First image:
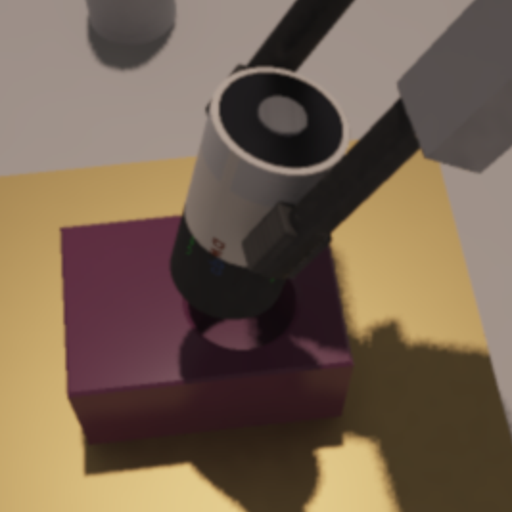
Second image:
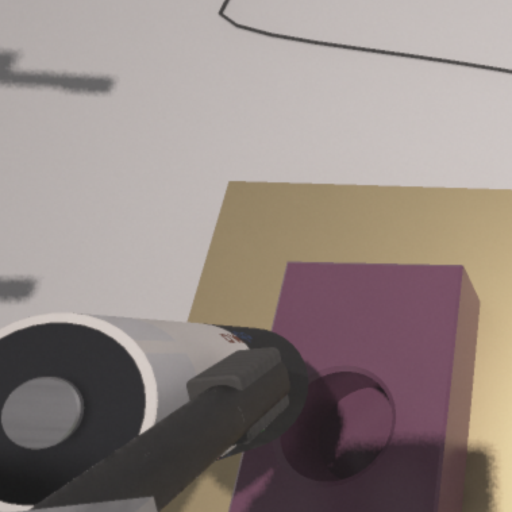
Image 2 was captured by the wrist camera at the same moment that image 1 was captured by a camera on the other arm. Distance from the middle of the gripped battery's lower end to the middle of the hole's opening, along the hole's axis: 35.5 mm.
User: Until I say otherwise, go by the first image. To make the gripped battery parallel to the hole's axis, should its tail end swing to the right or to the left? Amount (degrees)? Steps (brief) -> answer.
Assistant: Tip at [226, 272]
50 mm back along its center line: [269, 151]
If it were straight, that would be at [221, 160]
The difference has a component of 49.0 px to the right
At about 4.21 px/mm, that's 49.0 / 4.21 = 11.6 mm
Its tail end leans asin(11.6 / 50) = 13° that way, so its tip points to the left
=> 13° left
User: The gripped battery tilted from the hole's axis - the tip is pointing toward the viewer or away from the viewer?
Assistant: toward
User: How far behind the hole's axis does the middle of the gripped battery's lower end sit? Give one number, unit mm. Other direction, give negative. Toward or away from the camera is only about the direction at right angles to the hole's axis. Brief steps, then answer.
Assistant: The first image: tip at [226, 272], hole at [242, 298]
The second image: tip at [245, 387], hole at [334, 424]
Let g be the gap along the axis, d the offset away from the first image's camera, and s the offset to the right in the first image
s ≈ -4.5 mm
In the first image it looks 7.6 mm out along the axis: 0.5 g + 0.87 d + 0.01 s = 7.6
In the second image it looks 25.0 mm out along the axis: 0.39 g - 0.91 d - 0.17 s = 25.0
Solving: g = 35.3 mm, d = -11.5 mm
=> -11.5
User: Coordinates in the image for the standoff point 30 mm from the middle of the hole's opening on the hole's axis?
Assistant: [241, 248]
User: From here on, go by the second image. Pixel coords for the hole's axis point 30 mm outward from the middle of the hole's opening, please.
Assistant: [292, 411]
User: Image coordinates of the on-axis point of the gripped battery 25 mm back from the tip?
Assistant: [187, 394]
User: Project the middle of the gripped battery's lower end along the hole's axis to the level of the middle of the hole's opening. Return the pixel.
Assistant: [303, 406]
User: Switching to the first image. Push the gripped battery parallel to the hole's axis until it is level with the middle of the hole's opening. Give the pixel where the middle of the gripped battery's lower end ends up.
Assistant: [229, 329]
